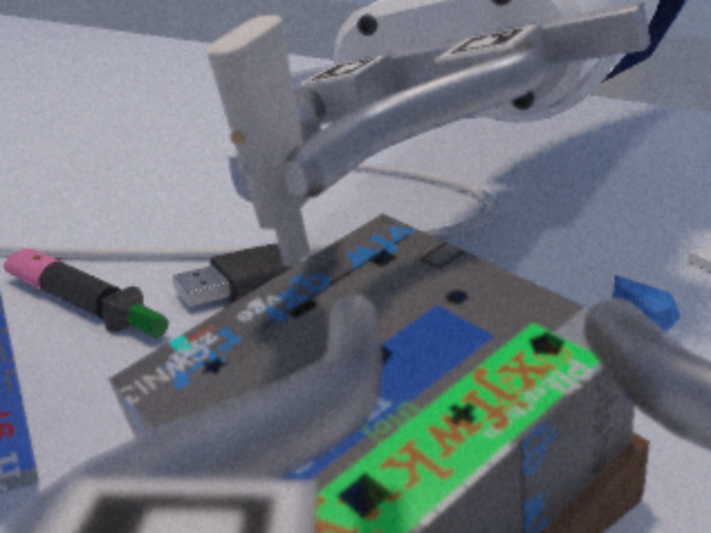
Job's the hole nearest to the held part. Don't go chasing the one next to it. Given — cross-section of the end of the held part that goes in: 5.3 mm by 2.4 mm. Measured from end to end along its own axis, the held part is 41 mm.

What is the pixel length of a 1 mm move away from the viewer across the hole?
3.3
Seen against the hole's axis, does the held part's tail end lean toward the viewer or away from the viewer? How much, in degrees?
0.0 degrees
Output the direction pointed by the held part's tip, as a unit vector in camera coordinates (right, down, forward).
[0.16, 0.81, 0.56]
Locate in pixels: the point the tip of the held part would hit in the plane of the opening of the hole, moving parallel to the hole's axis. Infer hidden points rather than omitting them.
(307, 303)
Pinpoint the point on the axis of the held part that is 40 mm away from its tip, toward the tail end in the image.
(246, 42)
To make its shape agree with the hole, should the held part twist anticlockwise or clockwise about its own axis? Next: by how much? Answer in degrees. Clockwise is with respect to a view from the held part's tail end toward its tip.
Unclear from this view: probably between 25.0 degrees clockwise and 5.0 degrees anticlockwise. I'd look again from closer, or from another side.
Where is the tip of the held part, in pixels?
(297, 258)
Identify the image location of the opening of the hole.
(303, 308)
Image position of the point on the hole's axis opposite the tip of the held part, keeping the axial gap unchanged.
(292, 263)
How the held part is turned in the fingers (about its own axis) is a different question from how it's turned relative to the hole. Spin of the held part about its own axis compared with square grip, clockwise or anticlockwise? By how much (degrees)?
Unclear from this view: somewhere between 26.0 degrees clockwise and 4.0 degrees anticlockwise. A closer look or another angle would help.
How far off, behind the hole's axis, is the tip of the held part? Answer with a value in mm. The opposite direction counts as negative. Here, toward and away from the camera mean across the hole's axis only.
1.2
